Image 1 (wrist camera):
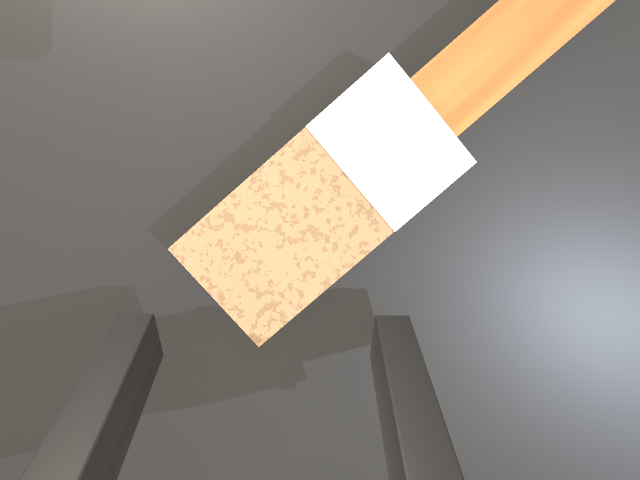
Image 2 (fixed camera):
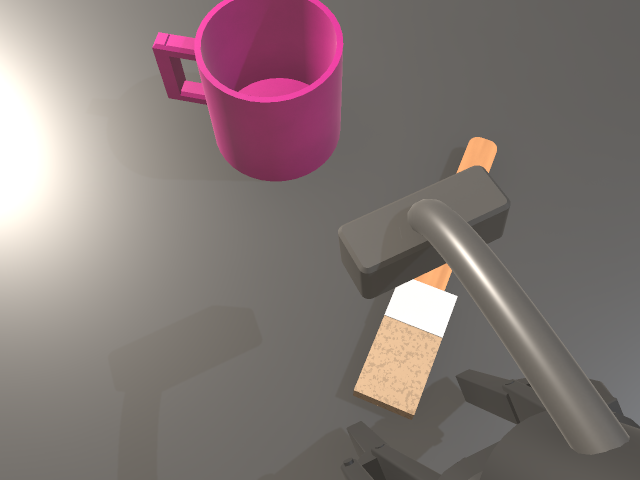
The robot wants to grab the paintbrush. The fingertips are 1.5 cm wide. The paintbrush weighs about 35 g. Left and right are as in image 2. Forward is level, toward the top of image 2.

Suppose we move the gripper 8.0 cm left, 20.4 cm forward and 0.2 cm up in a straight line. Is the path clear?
No
